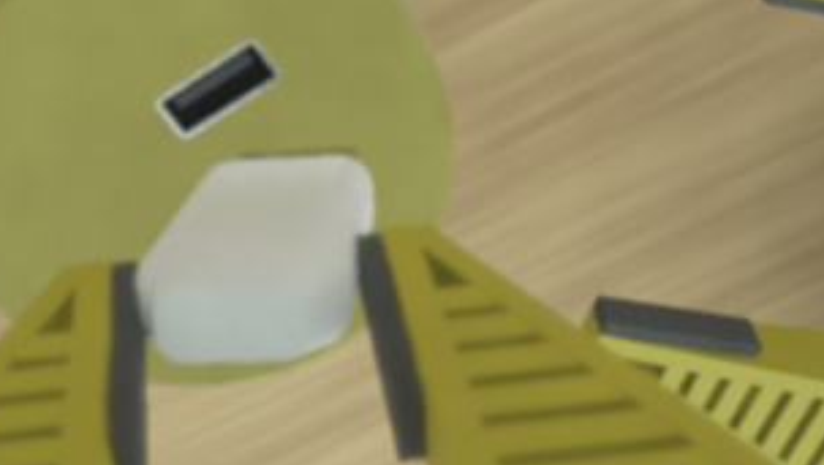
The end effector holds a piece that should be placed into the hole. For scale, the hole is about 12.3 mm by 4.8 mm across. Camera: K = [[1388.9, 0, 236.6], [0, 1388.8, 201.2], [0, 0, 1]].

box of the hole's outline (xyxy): [158, 41, 277, 135]
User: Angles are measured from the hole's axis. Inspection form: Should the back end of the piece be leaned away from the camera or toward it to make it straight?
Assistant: The back end should be leaned 13.4° away from the camera.
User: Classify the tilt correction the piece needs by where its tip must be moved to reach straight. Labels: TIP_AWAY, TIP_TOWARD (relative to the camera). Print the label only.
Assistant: TIP_TOWARD
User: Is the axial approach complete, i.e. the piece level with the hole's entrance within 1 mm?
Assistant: no
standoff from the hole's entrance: 10.5 mm
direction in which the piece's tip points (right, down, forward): [0.15, -0.26, 0.95]
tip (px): (301, 170)
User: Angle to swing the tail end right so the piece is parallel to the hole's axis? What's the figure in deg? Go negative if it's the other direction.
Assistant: +8.5
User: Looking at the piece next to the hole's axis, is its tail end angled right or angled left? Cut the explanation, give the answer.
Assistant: left
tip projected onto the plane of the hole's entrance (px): (296, 126)
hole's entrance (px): (217, 89)
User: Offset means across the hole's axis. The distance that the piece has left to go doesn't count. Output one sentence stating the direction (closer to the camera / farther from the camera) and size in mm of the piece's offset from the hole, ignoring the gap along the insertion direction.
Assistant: The piece is 4.9 mm farther from the camera.
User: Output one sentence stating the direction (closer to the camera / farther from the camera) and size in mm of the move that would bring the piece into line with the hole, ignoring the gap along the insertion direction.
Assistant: Move it 4.9 mm closer to the camera.
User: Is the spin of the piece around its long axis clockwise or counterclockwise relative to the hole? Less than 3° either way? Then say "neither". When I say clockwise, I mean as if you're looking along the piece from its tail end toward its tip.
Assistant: clockwise
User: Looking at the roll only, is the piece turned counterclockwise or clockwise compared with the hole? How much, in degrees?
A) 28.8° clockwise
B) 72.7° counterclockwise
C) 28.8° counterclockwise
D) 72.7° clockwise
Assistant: A
